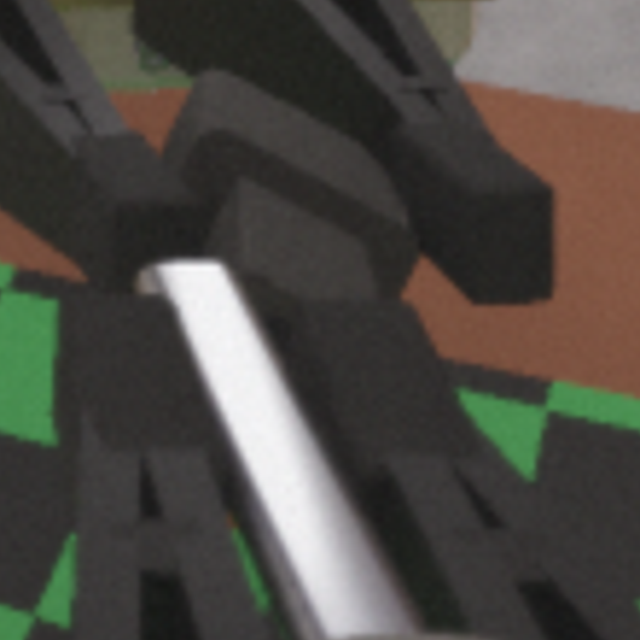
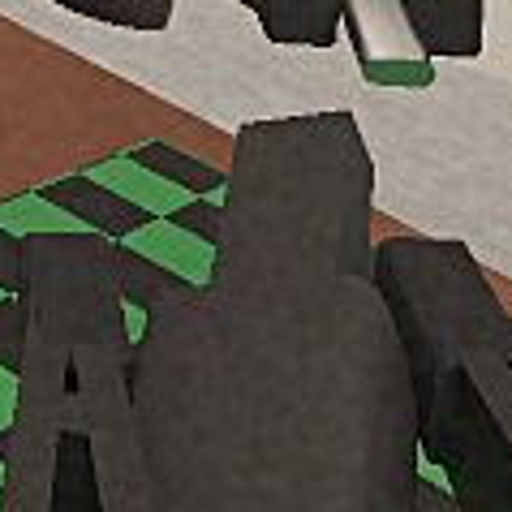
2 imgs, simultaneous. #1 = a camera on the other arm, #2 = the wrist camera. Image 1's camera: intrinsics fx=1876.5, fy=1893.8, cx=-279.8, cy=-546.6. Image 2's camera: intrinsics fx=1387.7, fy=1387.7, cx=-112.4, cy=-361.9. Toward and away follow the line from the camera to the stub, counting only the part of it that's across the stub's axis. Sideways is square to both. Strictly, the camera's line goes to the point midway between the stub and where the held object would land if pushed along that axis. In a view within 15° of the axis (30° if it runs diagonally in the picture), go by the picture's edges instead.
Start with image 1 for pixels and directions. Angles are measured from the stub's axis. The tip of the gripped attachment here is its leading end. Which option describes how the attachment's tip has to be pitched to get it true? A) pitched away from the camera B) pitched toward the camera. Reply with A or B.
A

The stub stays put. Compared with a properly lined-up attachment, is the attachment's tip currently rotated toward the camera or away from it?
The tip is rotated 13° toward the camera.

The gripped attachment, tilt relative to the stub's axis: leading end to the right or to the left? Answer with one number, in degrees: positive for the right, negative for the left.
-8

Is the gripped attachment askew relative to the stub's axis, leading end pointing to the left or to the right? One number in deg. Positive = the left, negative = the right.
+8
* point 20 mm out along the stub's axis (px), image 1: [128, 165]
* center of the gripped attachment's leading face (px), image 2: [305, 145]
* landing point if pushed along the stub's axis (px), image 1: [315, 383]

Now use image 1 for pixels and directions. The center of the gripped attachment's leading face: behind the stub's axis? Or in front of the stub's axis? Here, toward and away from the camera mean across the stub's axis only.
behind

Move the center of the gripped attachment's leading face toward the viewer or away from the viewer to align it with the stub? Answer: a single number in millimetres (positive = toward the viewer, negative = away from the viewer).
+9.7

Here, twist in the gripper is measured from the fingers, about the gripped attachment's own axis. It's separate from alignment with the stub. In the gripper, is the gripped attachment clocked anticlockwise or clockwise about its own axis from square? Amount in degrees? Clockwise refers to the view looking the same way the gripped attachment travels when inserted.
26° anticlockwise
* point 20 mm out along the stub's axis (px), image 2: [452, 206]
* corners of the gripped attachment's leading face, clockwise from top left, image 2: [237, 121], [350, 106], [376, 169], [263, 181]
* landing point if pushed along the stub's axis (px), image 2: [300, 123]
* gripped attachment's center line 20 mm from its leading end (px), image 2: [284, 306]
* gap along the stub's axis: 3.6 mm
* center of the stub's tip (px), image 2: [398, 72]
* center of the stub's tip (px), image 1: [187, 287]

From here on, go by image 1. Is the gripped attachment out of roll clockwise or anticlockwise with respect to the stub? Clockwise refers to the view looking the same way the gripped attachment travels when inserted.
anticlockwise
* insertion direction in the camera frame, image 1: [-0.02, 0.03, -1.00]

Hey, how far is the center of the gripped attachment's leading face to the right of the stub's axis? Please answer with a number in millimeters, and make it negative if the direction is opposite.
+4.6

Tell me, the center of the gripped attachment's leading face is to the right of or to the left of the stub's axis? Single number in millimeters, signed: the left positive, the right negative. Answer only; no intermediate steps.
-4.6
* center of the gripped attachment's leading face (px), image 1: [299, 355]

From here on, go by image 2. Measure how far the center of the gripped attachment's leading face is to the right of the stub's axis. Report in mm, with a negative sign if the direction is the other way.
-10.4

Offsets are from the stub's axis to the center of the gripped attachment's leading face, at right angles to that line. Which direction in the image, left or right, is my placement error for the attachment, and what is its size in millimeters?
Left, 10.4 mm
